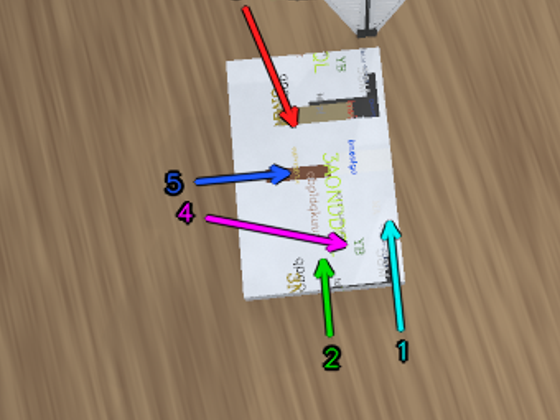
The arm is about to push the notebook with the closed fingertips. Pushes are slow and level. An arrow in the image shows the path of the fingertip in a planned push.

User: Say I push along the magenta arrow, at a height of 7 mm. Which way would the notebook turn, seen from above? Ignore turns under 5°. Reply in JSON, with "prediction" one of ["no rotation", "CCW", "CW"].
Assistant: {"prediction": "CCW"}
